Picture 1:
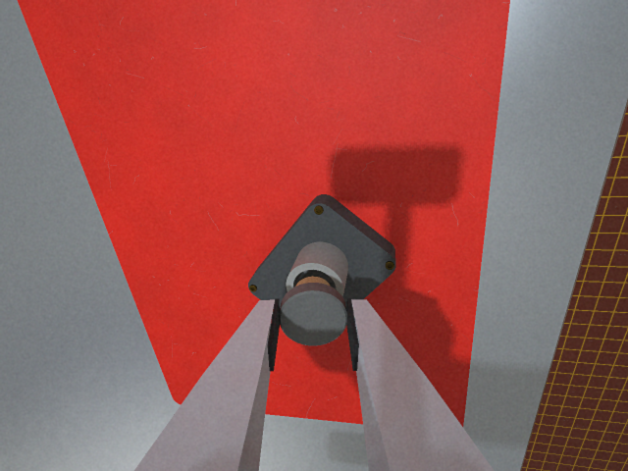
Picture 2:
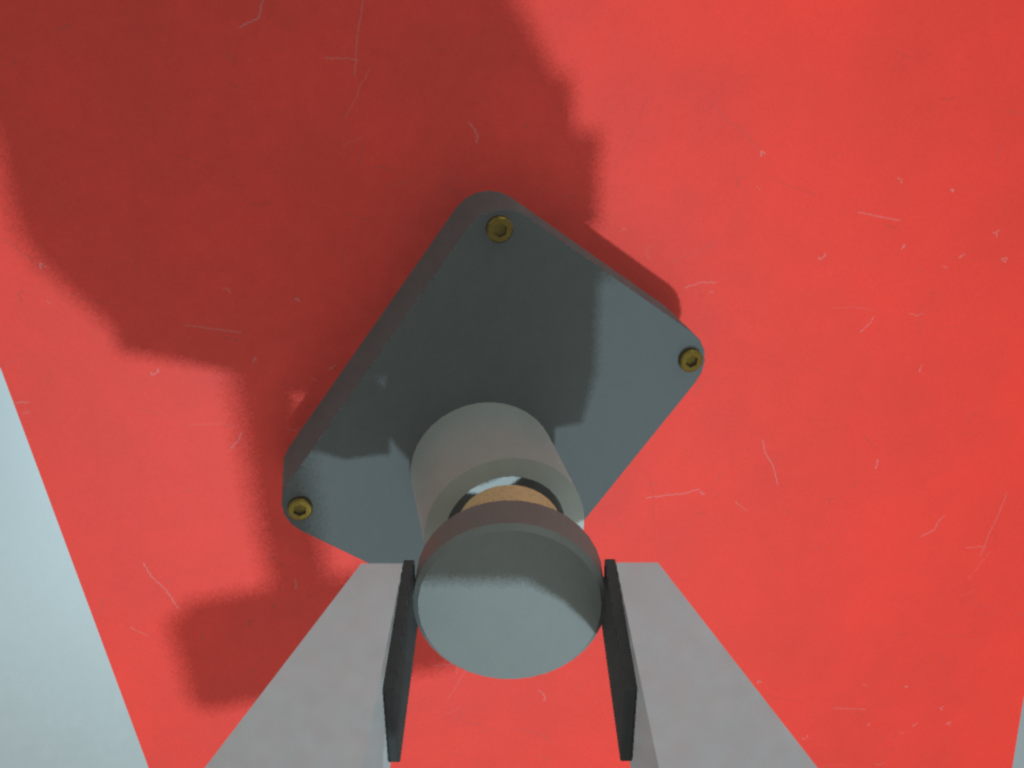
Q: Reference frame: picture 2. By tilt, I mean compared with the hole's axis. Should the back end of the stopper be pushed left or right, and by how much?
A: Right, 11°
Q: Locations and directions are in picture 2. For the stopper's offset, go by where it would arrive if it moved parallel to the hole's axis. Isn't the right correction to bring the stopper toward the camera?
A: No
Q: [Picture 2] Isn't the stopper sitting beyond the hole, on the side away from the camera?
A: No
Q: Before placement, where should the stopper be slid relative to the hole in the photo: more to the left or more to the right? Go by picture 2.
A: It should be slid more to the left.
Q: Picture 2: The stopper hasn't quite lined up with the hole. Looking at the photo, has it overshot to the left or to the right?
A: It has overshot to the right.
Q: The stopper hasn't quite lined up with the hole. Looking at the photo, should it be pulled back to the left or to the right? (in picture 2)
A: It should be pulled back to the left.
